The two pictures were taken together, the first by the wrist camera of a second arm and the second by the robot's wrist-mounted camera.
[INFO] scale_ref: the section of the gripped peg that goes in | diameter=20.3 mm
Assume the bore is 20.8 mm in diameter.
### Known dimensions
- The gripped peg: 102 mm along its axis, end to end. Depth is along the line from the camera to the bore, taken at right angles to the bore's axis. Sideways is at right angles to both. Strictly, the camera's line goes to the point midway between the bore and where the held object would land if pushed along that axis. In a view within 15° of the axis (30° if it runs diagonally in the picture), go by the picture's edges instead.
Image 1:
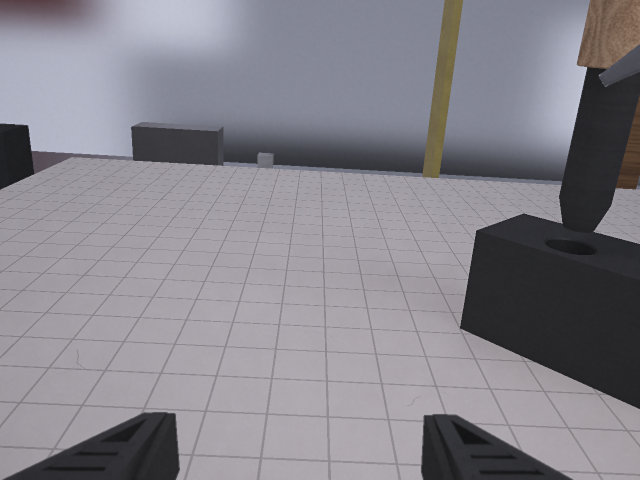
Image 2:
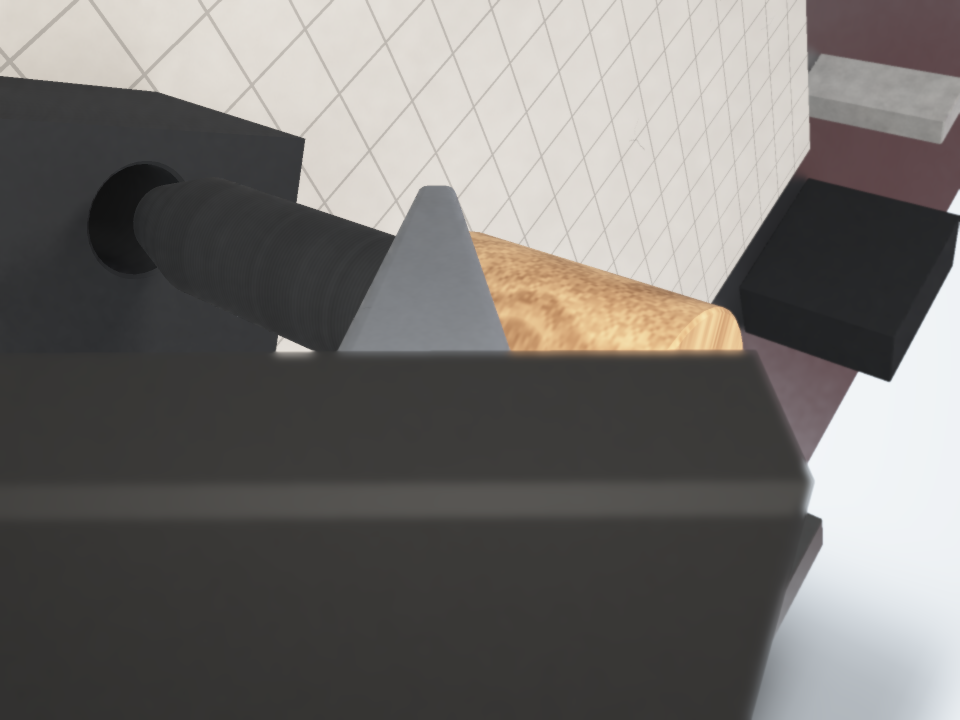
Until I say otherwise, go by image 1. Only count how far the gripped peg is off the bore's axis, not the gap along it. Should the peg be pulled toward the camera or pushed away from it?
pushed
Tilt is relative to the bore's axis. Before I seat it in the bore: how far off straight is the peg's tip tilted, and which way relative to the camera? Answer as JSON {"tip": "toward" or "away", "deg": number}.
{"tip": "away", "deg": 2}
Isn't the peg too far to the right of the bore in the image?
Yes
